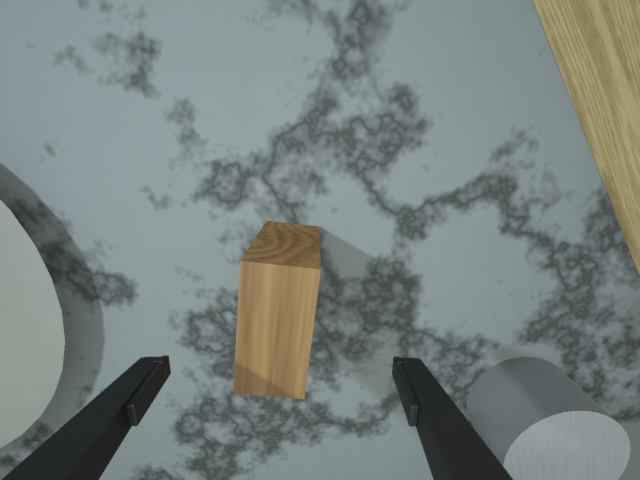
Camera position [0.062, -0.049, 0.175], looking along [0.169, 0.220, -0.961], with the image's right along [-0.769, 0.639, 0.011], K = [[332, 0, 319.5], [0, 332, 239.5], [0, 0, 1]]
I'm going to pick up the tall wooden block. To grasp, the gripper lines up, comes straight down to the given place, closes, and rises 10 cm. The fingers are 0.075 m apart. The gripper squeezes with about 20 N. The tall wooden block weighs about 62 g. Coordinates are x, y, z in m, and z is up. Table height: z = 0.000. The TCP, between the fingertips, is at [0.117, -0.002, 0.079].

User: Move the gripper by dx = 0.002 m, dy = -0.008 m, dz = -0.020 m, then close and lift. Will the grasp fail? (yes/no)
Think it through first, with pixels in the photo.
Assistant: Open fingertips: [173, 320] and [365, 321]
Their height above the table: 0.058 m
Way in: clear.
The fingers overlap it by 0.006 m from their tips.
Width at the pads: 0.029 m
Once gripped, the pads press on it about 5° from head-on.
Weight: about 62 g
Center of mass: [282, 297], 0.002 m horizontally from the middle of where it's gripped
The pads can hold that.
Answer: no

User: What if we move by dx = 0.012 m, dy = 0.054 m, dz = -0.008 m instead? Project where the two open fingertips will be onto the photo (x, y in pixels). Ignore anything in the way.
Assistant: [256, 455] and [442, 455]

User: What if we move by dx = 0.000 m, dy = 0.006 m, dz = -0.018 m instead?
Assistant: [200, 343] and [390, 344]
